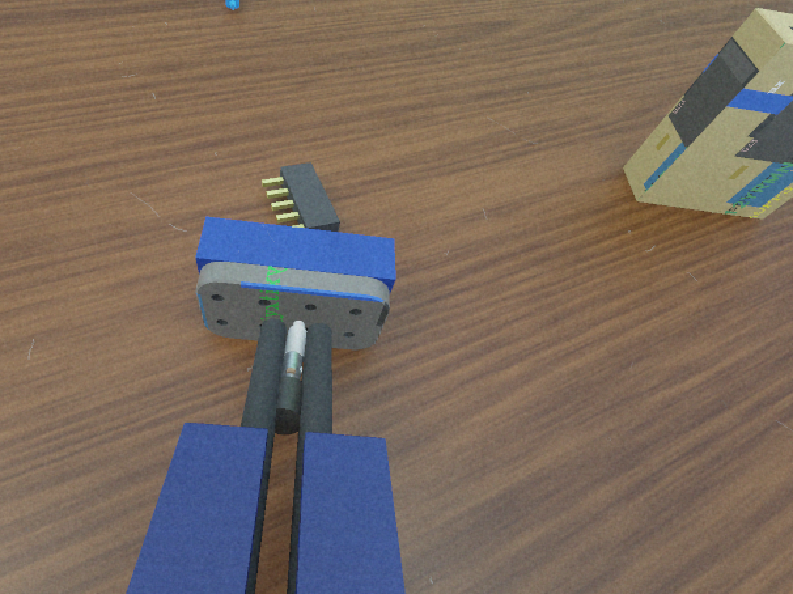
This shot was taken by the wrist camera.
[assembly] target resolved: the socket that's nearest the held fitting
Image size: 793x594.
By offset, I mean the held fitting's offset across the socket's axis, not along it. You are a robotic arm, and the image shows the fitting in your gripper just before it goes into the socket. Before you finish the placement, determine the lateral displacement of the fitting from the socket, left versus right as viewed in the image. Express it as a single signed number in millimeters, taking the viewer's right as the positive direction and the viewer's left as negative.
-3.4 mm
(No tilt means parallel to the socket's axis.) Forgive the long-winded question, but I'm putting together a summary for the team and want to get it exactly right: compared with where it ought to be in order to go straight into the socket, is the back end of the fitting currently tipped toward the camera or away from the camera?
Toward
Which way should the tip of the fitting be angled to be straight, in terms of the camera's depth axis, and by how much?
Toward the camera, 22°
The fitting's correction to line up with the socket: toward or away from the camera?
Toward
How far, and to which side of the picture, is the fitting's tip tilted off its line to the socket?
2° to the right
